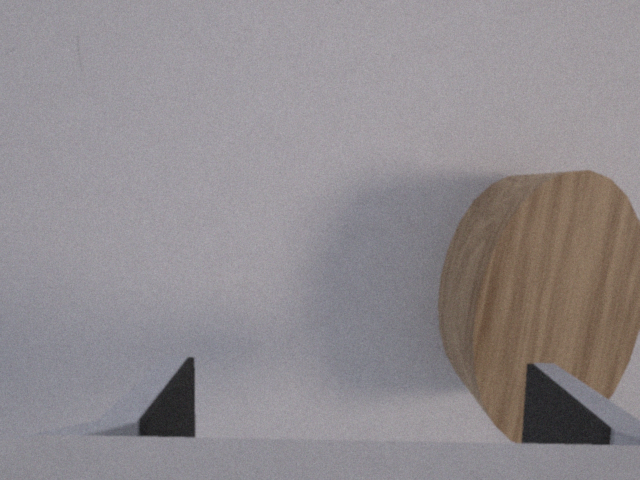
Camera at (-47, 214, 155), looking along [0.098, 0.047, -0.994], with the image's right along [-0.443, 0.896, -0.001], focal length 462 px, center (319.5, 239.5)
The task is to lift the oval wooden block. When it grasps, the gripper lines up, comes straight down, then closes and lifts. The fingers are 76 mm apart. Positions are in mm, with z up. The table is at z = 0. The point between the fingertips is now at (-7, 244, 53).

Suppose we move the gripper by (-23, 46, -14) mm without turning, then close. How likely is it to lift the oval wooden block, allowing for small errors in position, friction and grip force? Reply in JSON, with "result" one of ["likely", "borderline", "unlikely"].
{"result": "unlikely"}

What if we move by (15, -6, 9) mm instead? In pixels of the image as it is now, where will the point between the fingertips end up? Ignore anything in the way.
(306, 467)
